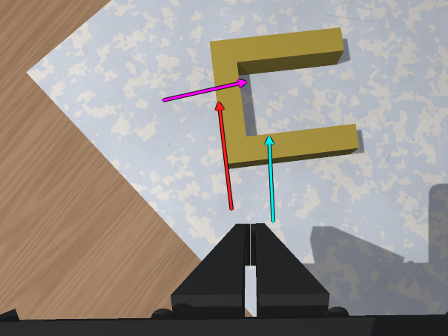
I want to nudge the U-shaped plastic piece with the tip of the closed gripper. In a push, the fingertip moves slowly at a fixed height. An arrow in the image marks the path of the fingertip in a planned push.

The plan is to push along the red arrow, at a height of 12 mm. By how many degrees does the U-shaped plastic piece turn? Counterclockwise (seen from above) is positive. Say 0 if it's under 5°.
-28
